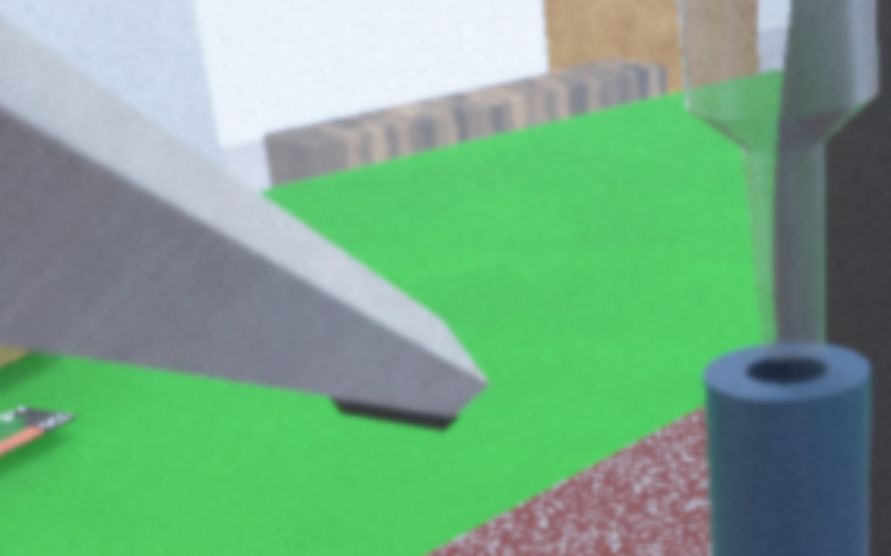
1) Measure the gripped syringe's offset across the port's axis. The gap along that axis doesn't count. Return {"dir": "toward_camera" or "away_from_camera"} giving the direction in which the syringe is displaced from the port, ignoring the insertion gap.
{"dir": "away_from_camera"}
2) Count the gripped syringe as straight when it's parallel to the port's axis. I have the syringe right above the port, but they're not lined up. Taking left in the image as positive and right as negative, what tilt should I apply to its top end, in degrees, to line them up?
-2°
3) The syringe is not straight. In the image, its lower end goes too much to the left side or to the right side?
right
